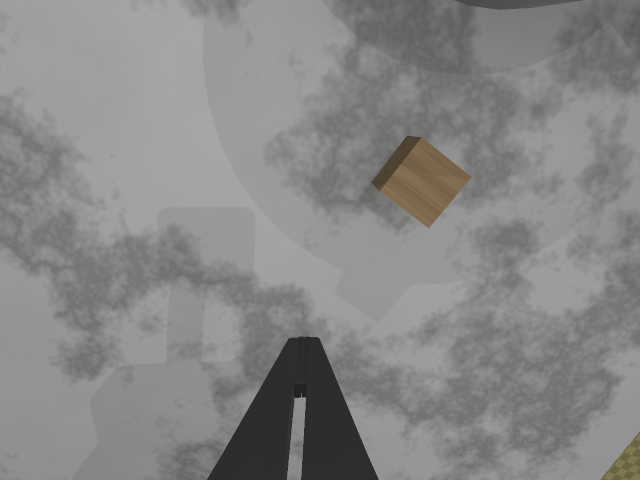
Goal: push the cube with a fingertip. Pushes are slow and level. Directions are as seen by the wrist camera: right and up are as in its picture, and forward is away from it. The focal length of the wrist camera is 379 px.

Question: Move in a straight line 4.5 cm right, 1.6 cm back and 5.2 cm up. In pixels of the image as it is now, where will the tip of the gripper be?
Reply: (425, 211)

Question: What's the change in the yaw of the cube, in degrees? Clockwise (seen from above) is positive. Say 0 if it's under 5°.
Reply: -27

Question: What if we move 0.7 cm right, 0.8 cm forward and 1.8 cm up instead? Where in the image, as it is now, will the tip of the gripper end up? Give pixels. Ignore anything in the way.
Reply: (321, 296)

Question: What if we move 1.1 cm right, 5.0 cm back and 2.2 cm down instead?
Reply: (338, 471)
